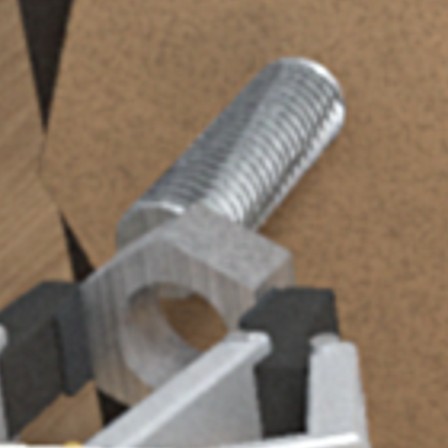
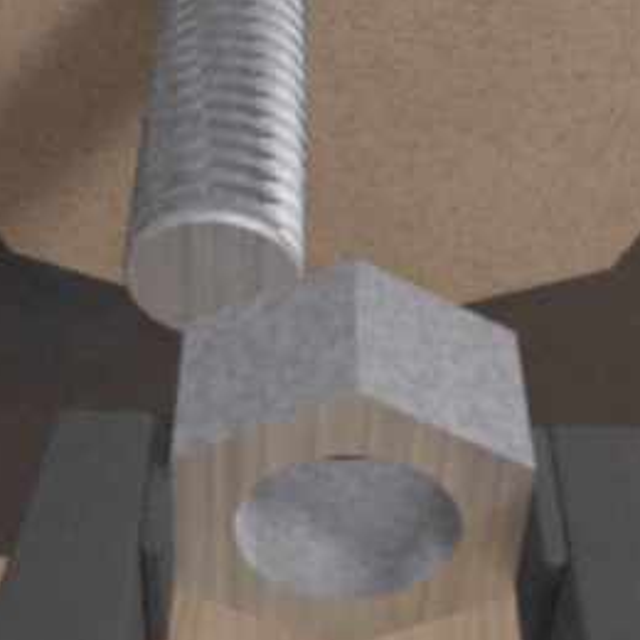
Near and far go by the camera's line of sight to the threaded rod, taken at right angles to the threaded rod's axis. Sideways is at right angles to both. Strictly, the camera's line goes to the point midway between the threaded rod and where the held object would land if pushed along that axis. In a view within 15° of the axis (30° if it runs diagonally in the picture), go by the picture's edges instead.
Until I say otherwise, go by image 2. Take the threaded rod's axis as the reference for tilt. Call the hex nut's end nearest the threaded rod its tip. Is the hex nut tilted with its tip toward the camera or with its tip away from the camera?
It's tilted 5° with its tip away from the camera.
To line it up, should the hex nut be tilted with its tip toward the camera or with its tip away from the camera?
Tilt it 5° with its tip toward the camera.
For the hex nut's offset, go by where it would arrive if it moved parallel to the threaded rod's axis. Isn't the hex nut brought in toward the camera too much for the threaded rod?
No
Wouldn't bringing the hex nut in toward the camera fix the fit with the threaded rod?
Yes
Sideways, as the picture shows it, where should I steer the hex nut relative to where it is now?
Further left
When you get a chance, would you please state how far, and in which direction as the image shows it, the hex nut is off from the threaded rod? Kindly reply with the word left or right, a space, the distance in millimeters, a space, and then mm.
right 14.1 mm
